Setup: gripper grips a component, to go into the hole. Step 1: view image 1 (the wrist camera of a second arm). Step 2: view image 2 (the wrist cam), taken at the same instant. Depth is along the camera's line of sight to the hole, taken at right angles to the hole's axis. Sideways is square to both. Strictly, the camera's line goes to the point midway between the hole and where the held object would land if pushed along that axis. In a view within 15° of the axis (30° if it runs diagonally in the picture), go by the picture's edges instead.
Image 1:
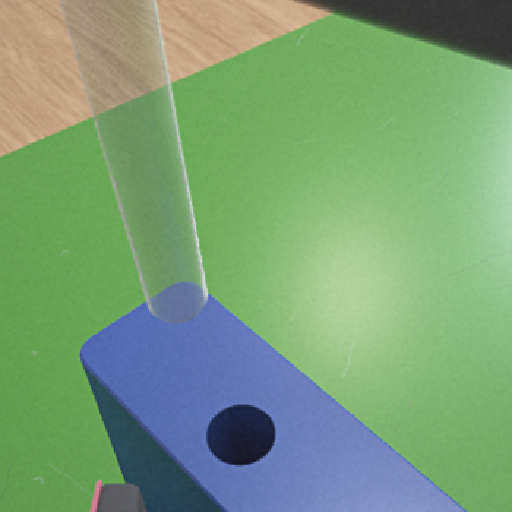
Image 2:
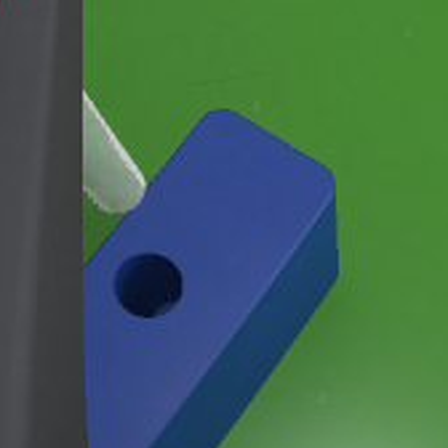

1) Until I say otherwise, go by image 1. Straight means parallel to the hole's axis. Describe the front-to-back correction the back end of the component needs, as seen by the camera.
Leaning away from the camera
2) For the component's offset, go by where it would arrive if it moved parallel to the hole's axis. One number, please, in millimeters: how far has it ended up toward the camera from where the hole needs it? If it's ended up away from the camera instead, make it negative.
-3.5 mm
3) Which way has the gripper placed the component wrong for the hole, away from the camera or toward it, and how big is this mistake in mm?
Away from the camera, 3.5 mm.
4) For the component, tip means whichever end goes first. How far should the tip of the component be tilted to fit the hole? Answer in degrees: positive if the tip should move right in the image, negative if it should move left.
-2°
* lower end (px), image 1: (178, 300)
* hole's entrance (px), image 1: (240, 434)
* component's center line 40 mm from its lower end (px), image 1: (126, 79)
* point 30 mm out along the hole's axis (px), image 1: (230, 333)
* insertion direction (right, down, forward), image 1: [0.00, 0.68, 0.74]
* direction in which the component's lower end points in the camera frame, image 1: [0.02, 0.62, 0.78]
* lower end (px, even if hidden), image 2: (119, 189)
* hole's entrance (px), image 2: (148, 285)
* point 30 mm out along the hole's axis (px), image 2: (119, 243)
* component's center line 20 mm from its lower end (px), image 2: (85, 146)
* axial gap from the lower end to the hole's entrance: 35.2 mm
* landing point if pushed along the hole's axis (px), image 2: (152, 245)
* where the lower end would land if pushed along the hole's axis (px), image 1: (200, 424)
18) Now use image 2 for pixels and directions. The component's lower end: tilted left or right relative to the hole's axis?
right
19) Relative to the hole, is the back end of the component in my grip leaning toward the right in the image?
No
